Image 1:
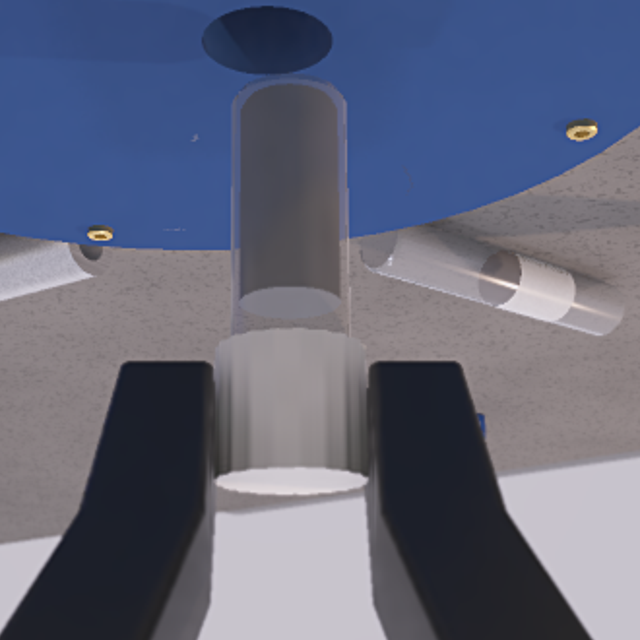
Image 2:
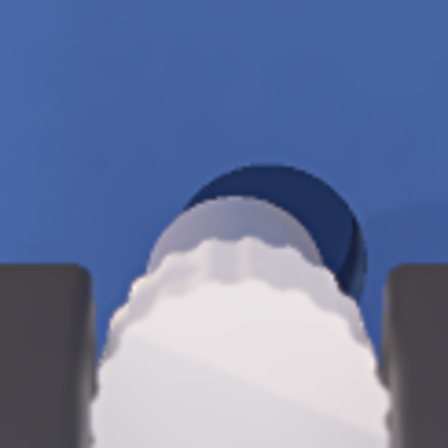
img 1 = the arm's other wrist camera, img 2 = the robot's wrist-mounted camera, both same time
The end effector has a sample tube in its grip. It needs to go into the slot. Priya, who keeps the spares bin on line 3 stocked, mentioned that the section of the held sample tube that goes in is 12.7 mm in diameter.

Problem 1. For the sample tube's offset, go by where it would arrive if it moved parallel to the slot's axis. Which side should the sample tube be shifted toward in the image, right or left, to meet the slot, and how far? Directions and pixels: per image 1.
Left, 2.4 mm
